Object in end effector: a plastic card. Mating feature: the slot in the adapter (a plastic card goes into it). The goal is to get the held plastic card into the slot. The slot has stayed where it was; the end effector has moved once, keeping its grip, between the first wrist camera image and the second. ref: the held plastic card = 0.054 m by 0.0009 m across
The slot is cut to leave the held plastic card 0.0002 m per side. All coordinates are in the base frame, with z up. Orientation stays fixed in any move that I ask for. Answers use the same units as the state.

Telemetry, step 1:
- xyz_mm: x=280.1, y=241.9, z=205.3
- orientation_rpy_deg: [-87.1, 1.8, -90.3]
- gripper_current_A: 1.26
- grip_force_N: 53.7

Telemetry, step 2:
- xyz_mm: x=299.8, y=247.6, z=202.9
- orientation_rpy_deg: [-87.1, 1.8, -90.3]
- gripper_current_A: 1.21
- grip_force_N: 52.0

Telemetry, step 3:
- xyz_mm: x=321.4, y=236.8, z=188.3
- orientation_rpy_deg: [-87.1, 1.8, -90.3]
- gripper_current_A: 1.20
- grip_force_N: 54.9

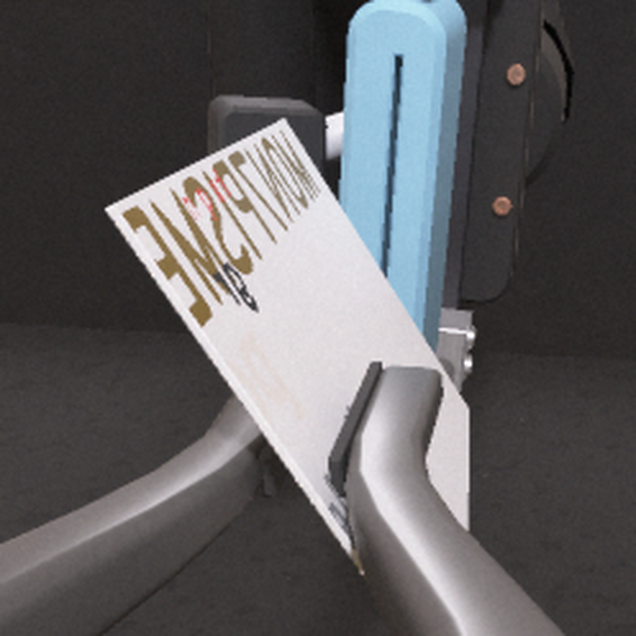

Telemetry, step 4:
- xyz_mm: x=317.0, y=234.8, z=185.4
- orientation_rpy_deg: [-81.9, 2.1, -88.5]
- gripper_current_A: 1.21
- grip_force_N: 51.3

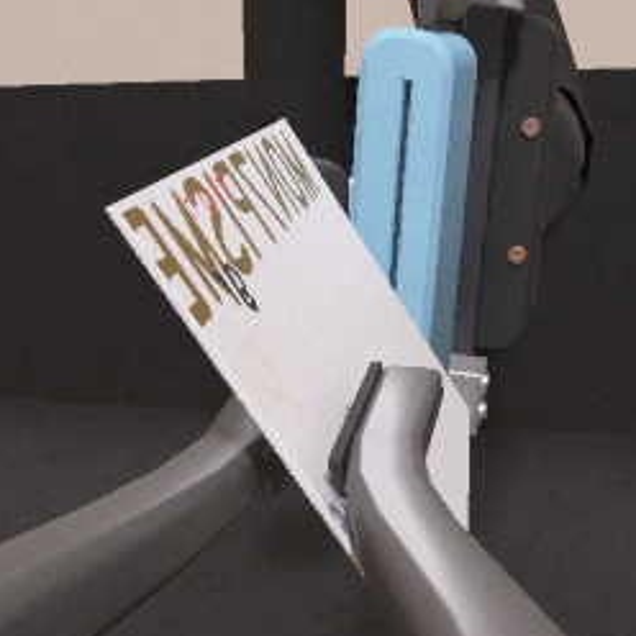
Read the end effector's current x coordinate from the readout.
317.0
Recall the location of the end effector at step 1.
x=280.1, y=241.9, z=205.3
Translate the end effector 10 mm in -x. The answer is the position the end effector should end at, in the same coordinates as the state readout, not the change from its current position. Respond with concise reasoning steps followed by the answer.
Now at x=317.0, y=234.8, z=185.4
Move by x=-10.0, y=0.0, z=0.0
x: 317.0 - 10.0 = 307.0
y: 234.8 + 0.0 = 234.8
z: 185.4 + 0.0 = 185.4
Answer: x=307.0, y=234.8, z=185.4
